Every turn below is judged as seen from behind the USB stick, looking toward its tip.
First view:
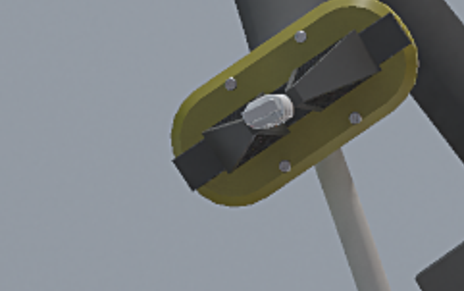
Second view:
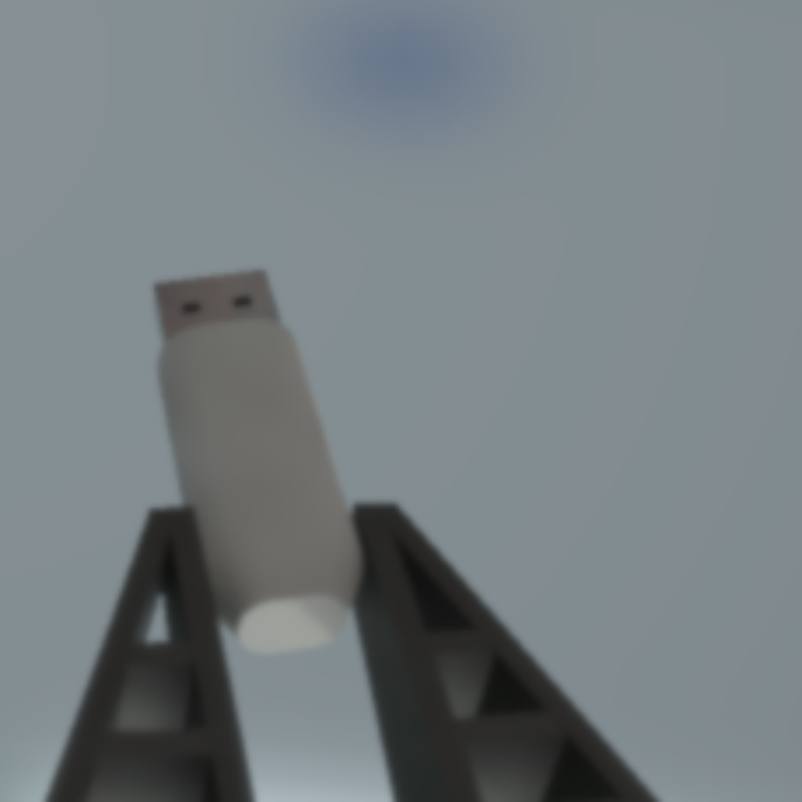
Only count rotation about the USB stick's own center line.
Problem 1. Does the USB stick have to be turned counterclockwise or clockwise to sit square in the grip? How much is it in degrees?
9° clockwise
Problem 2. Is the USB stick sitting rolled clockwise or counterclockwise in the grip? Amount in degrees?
9° counterclockwise
